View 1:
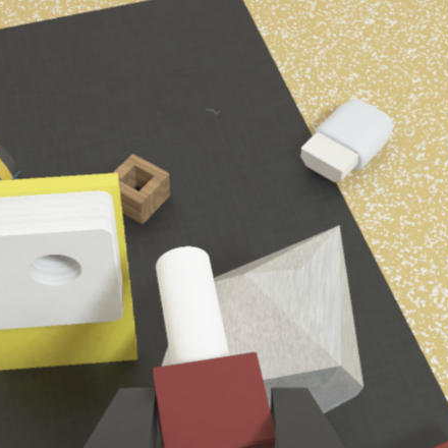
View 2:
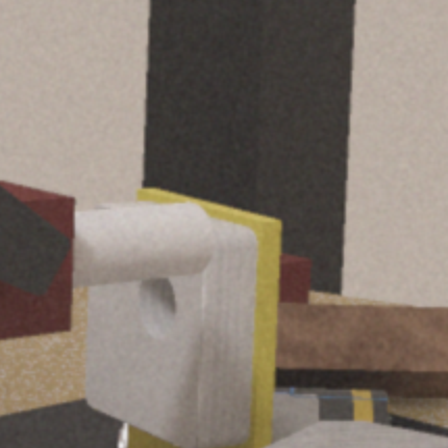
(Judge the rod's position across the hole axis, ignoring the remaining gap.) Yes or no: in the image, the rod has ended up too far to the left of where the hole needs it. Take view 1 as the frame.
No
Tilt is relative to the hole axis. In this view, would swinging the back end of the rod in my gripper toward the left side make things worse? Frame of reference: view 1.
No
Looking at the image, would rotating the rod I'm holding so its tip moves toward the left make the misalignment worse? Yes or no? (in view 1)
Yes
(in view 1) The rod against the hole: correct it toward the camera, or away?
away
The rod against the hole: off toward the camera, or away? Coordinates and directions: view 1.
toward the camera
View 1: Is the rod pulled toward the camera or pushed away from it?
pulled
